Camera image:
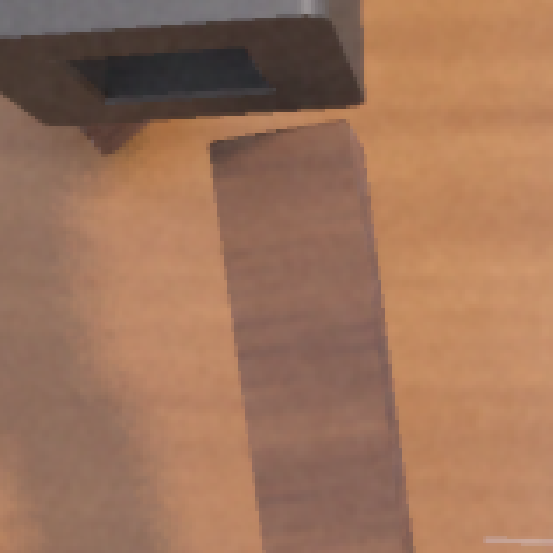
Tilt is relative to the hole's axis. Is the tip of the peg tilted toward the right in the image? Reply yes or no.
no
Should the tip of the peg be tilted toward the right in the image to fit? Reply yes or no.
yes
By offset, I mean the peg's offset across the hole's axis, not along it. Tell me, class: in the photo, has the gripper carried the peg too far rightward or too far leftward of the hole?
It has carried it too far rightward.
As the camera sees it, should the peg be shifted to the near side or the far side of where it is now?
the near side
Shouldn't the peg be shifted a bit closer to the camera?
Yes
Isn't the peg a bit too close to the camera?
No
